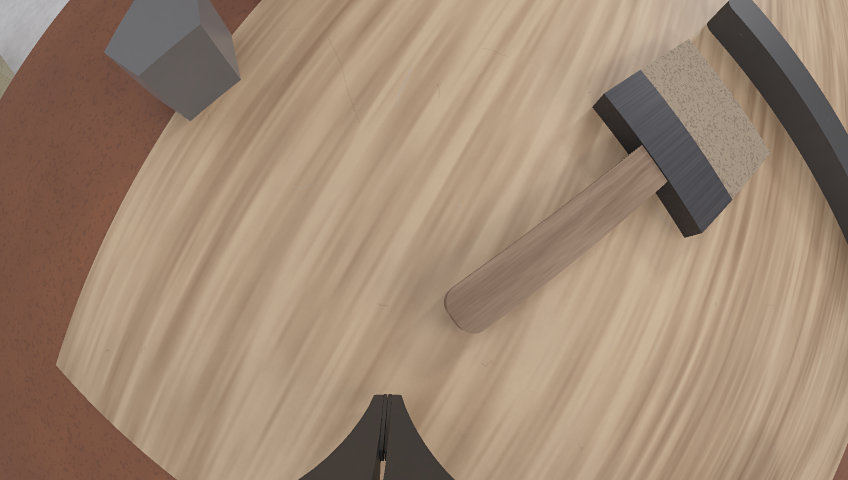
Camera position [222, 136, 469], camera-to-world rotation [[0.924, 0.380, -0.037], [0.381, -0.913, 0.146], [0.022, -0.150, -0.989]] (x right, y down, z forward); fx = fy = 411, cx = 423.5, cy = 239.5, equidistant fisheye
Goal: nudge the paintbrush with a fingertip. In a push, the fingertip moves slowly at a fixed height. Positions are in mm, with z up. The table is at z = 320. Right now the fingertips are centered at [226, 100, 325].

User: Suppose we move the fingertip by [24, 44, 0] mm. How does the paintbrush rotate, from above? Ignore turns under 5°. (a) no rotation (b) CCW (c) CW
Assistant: a

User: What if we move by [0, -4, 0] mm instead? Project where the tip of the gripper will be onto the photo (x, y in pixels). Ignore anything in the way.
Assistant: [384, 408]

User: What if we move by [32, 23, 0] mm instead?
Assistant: [496, 372]

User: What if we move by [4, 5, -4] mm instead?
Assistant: [404, 388]

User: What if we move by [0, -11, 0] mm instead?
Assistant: [376, 425]
